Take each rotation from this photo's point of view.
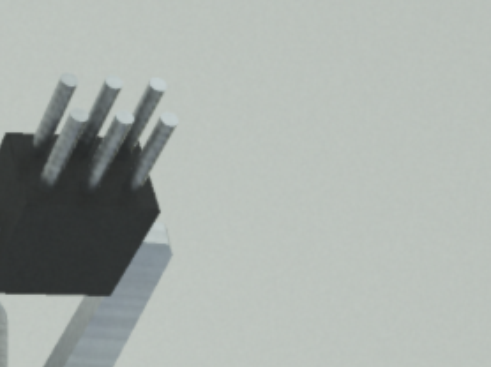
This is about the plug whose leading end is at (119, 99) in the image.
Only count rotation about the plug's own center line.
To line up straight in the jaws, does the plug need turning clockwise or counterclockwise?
clockwise
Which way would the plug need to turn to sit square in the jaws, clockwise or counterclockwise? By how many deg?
4° clockwise
